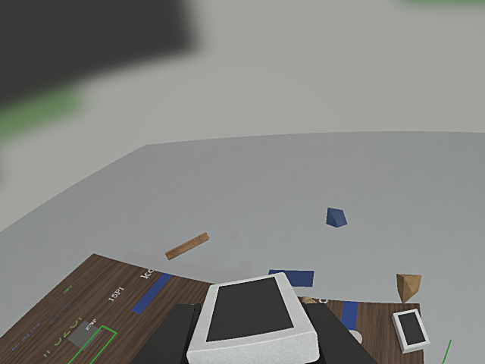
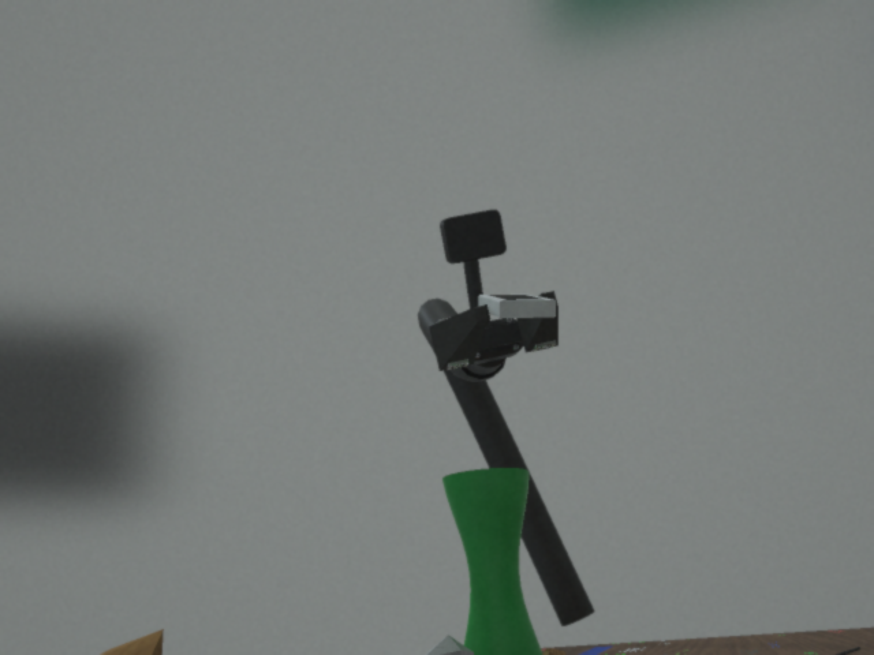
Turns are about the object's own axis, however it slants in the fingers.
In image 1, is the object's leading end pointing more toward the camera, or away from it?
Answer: away

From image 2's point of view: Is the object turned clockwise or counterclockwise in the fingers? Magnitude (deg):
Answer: 11 degrees clockwise

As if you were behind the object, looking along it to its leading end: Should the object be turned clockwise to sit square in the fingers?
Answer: yes
